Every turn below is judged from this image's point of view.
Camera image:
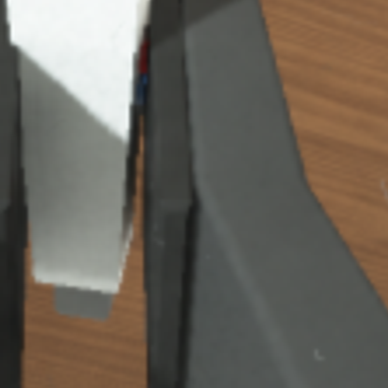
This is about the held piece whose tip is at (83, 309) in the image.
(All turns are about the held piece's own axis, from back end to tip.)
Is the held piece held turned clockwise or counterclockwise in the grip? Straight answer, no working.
Clockwise
